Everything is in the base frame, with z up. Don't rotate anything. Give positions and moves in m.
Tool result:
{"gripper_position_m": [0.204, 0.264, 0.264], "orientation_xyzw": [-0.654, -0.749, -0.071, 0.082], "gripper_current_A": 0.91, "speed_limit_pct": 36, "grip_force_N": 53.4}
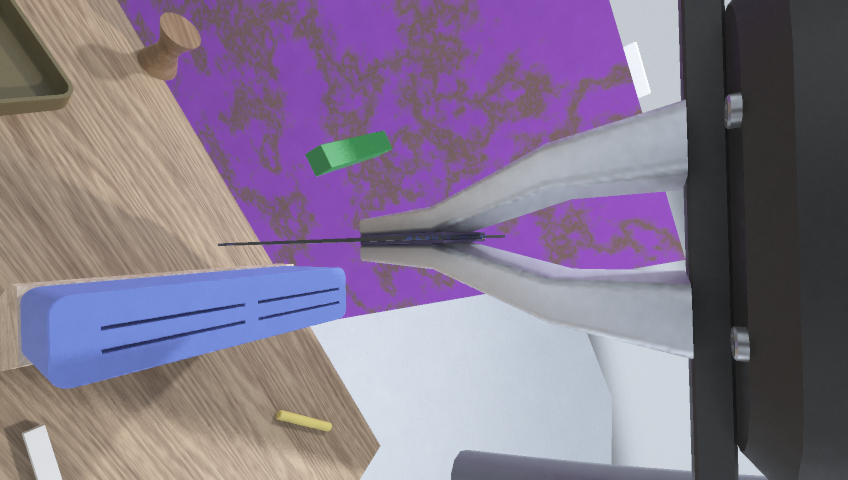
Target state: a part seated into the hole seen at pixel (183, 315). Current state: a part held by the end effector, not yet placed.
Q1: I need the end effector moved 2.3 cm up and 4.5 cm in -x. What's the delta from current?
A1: [-0.045, 0.000, 0.023]
